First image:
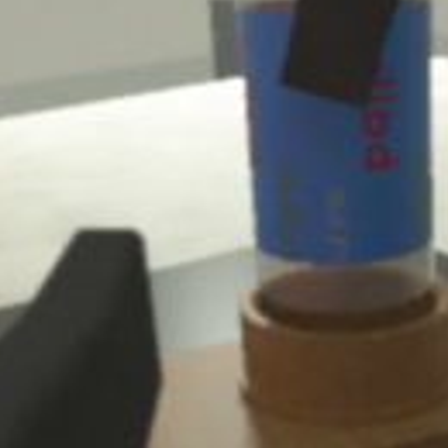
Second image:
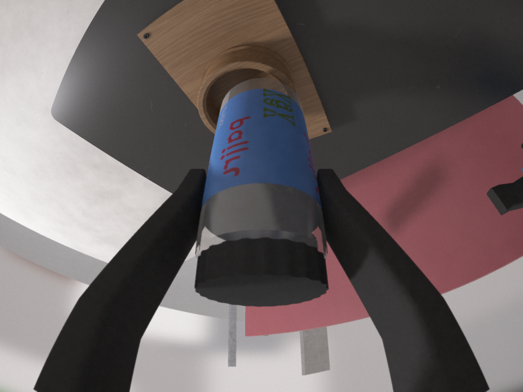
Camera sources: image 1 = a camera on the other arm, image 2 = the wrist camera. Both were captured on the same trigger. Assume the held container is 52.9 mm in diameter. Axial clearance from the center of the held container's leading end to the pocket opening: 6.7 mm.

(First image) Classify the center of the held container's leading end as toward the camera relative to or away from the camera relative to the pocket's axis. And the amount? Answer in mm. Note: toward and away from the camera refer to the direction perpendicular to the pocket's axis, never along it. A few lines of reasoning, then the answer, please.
The first image: leading end at (345,285), pocket at (347,295)
The second image: leading end at (261,112), pocket at (247,107)
Let g be the gap along the axis, d the offset away from the first image's camera, and s the offset to the right in the first image
s ≈ -0.4 mm
In the first image it looks 2.9 mm out along the axis: 0.93 g + 0.36 d = 2.9
In the second image it looks 9.4 mm across the axis (right is positive): -0.99 d - 0.13 s = 9.4
Solving: g = 6.8 mm, d = -9.4 mm
So: toward, 9.4 mm
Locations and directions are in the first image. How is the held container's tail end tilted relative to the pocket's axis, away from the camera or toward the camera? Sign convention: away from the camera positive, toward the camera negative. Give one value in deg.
1
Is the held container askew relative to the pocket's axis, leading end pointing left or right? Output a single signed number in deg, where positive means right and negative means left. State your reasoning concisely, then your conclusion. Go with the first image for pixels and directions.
Leading end at (345,285)
50 mm back along its center line: (339,118)
If it were straight, that would be at (340,119)
The difference has a component of 1.5 px left
At about 3.54 px/mm, that's 1.5 / 3.54 = 0.4 mm
Its tail end leans asin(0.4 / 50) = 0° that way
So: 0
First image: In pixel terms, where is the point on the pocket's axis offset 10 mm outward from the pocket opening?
(346,264)
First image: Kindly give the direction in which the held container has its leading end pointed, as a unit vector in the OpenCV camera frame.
[0.04, 0.92, 0.39]
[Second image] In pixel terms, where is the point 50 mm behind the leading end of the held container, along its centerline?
(261,168)
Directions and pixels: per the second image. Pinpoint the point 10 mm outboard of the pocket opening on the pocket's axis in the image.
(246,115)
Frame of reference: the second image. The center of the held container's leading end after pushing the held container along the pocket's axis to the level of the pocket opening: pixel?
(261,106)
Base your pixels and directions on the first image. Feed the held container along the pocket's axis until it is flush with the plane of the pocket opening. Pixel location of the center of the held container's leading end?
(346,306)
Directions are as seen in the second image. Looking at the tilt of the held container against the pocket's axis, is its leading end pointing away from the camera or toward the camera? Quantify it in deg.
toward, 1°
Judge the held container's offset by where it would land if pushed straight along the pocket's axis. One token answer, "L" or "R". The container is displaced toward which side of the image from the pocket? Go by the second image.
R
